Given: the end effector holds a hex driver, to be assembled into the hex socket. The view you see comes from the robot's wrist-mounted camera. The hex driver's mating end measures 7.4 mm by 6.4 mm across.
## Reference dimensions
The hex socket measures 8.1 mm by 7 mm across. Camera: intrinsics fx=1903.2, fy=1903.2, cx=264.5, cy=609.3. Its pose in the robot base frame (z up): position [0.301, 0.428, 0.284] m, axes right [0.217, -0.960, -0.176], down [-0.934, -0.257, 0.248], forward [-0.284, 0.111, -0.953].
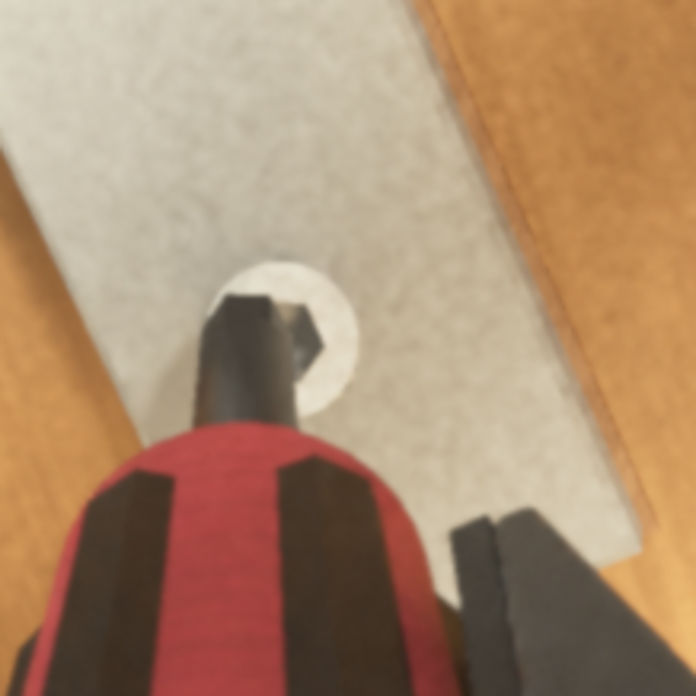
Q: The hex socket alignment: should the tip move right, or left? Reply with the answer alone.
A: right
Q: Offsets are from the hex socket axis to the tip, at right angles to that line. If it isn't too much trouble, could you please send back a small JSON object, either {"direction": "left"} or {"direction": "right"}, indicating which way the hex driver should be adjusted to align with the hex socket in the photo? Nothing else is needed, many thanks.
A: {"direction": "right"}
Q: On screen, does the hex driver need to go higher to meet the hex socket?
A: No
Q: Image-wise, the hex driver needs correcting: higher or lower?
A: Lower
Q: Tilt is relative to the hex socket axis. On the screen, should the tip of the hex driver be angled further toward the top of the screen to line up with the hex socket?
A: No
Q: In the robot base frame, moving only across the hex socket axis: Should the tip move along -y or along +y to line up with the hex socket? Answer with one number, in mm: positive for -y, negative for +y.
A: 1.3
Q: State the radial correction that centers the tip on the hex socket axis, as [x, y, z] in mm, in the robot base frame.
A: [-2.0, -1.3, 0.0]
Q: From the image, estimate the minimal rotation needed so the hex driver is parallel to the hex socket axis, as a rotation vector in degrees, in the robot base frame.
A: [-12, 5, 0]
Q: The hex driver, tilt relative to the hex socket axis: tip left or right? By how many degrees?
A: left, 11°
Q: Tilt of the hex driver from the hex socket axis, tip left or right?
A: left
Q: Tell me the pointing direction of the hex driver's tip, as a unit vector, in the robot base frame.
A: [0.09, 0.21, -0.97]
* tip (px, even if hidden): x=246, y=330
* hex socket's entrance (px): x=281, y=341
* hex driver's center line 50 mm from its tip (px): x=244, y=544
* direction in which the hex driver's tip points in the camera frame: [-0.01, -0.38, 0.92]
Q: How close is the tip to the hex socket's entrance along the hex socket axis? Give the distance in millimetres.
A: Unclear when looking along the axis: about 3 to 21 mm. A look from the side would help.
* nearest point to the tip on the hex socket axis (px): x=256, y=358
